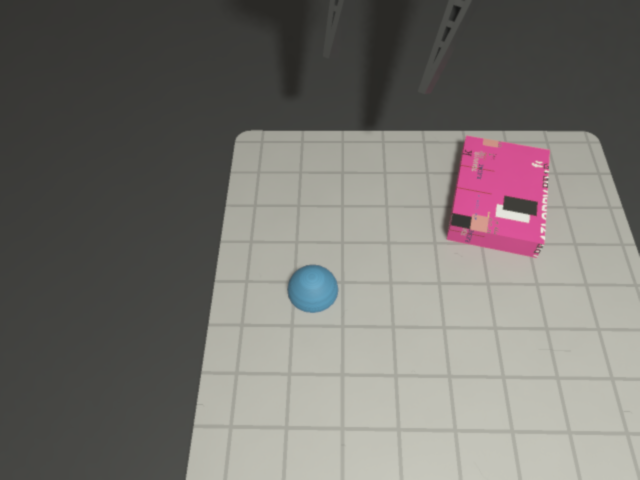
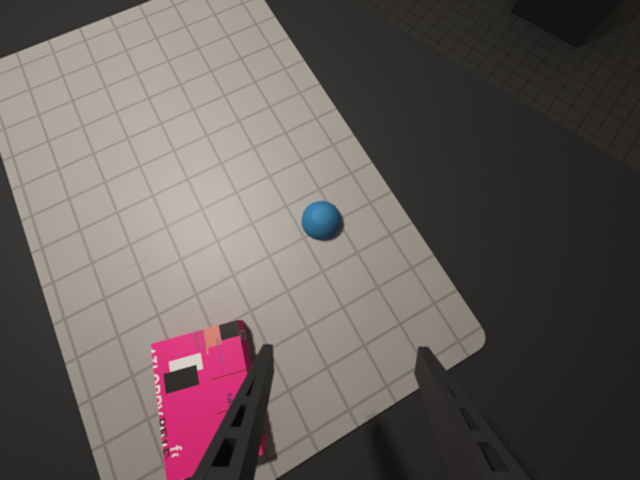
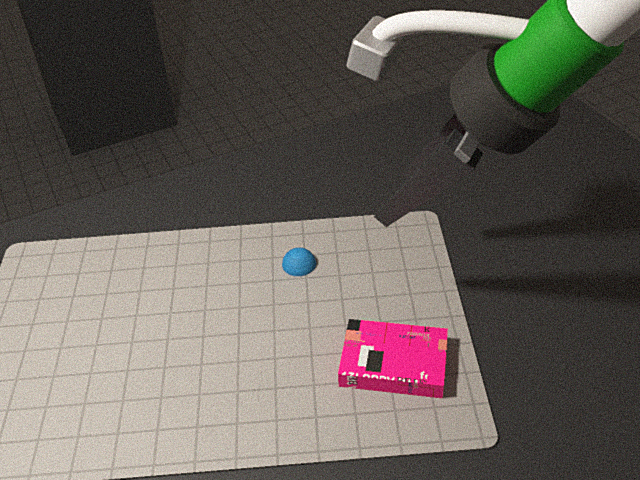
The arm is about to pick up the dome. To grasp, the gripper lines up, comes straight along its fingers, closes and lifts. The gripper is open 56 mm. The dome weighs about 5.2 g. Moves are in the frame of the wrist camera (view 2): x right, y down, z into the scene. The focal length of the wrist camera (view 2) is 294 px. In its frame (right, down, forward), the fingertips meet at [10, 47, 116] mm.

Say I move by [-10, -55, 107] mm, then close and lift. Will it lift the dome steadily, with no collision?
No.

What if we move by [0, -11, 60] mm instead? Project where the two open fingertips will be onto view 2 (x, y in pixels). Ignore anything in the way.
[289, 299] and [383, 300]

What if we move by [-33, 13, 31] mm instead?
[216, 359] and [328, 361]
